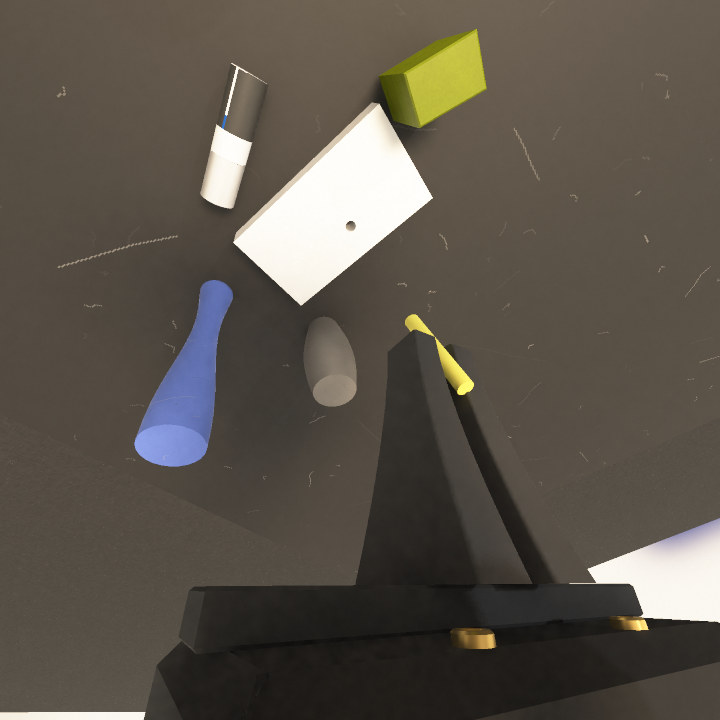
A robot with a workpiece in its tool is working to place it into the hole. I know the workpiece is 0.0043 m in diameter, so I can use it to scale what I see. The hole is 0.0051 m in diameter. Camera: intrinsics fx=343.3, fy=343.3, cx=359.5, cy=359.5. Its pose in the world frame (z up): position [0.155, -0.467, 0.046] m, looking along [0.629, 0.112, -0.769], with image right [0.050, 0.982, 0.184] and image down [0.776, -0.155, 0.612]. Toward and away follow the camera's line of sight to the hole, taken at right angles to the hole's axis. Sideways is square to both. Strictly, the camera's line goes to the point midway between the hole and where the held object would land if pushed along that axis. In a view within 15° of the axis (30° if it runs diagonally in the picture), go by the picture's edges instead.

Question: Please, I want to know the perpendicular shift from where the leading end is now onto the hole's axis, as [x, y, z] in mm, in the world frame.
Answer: [-0.1, -3.2, 0.0]
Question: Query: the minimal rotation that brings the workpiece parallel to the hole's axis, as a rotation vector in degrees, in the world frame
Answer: [8, -3, 0]
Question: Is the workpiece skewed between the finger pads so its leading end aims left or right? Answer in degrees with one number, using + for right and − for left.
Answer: -9
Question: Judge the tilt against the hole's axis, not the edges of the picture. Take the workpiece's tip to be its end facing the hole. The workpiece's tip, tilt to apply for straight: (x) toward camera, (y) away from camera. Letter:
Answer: y
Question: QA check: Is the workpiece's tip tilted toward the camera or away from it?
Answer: The tip is tilted 6° toward the camera.
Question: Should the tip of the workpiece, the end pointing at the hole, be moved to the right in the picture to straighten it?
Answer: Yes
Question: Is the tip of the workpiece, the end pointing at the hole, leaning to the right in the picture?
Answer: No
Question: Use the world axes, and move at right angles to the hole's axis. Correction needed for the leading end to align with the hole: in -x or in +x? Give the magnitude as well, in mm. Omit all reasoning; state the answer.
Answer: 0 mm
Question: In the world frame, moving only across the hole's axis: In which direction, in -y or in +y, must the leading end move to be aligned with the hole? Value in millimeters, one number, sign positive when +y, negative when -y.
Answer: -3
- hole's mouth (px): (350, 226)
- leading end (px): (411, 320)
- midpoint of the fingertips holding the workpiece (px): (429, 349)
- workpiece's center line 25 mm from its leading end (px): (457, 377)
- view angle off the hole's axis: 19°
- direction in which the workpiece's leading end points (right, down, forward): [-0.33, -0.62, 0.71]
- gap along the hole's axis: 88 mm
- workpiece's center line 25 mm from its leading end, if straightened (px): (443, 377)
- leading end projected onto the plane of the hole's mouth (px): (357, 225)
